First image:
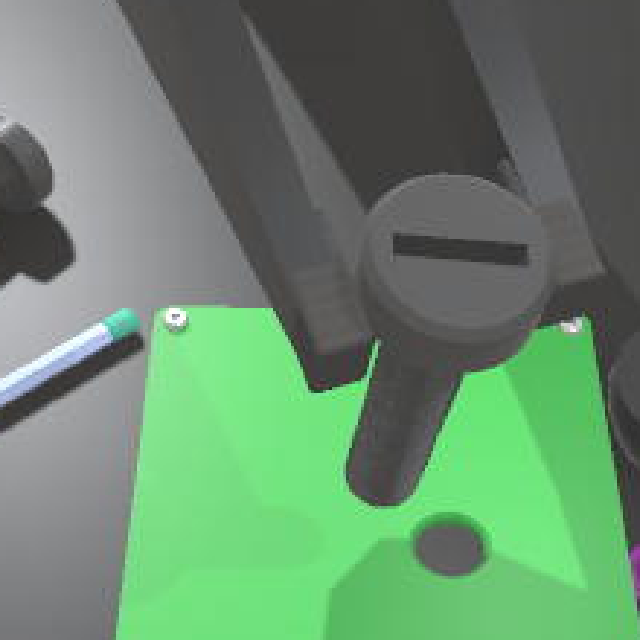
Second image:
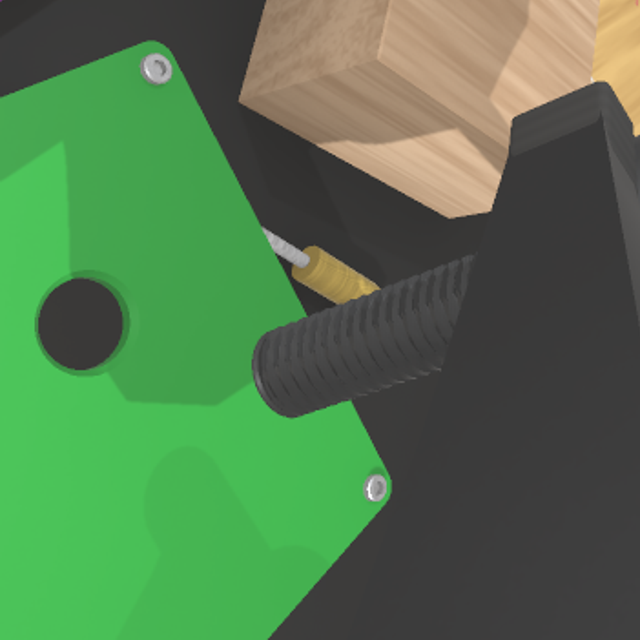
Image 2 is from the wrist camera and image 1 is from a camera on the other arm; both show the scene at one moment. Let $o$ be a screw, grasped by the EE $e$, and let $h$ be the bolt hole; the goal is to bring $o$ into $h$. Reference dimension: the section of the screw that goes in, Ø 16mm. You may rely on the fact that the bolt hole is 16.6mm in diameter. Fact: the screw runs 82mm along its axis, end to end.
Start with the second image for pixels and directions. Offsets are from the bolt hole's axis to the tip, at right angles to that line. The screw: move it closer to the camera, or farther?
Closer
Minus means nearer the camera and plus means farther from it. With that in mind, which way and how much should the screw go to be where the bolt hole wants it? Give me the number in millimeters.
-15 mm
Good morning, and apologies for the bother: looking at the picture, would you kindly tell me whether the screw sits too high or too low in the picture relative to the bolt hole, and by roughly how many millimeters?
Too low, by 12 mm
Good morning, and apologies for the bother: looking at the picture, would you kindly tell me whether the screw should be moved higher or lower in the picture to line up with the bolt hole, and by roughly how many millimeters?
Higher, by 12 mm
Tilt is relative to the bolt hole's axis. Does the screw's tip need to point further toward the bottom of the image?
No
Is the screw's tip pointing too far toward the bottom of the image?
Yes
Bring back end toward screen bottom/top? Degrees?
Toward screen bottom, 12°
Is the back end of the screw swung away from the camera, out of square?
Yes
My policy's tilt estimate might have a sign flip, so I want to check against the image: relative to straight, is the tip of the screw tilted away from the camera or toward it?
The tip is tilted toward the camera.
